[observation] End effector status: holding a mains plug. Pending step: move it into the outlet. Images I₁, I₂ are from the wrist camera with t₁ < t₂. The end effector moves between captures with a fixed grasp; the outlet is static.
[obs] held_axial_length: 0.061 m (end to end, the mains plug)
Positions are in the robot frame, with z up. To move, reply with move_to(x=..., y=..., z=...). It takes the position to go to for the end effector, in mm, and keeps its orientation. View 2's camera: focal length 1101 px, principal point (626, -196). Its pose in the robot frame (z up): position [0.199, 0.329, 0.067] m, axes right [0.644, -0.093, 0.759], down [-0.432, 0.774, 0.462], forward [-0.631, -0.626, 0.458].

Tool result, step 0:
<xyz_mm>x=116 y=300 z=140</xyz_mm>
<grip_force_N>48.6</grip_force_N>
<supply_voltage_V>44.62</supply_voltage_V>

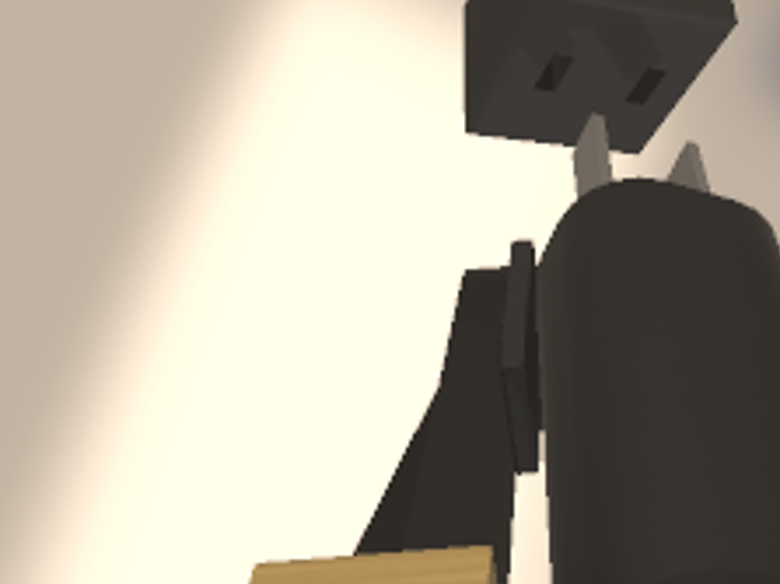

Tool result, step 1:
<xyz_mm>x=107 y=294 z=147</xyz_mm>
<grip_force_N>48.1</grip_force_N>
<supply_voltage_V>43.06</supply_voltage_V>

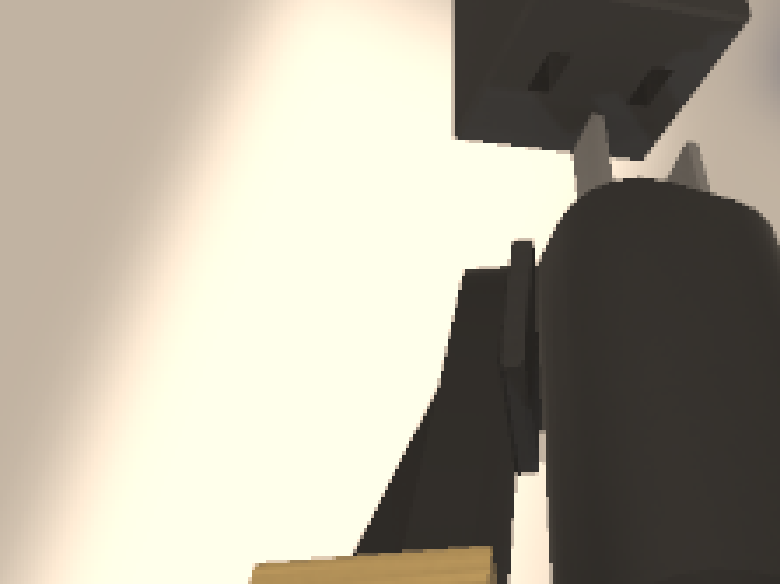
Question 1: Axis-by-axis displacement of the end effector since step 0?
x=-9 y=-6 z=7
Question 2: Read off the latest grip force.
48.1 N
